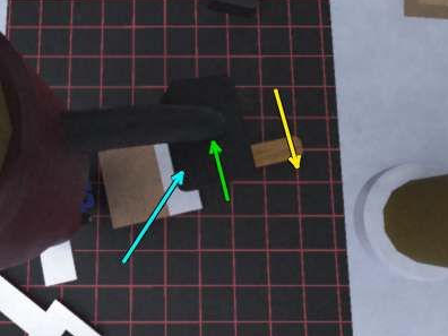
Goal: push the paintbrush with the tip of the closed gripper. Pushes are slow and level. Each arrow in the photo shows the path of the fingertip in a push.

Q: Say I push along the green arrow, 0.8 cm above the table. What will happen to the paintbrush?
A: It slides, and turns counterclockwise by about 30° (seen from above).

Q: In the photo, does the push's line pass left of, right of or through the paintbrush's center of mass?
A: Right of it

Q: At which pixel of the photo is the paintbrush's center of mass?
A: (181, 173)

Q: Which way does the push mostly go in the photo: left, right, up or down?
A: up

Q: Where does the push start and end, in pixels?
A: From (227, 199) to (213, 142)
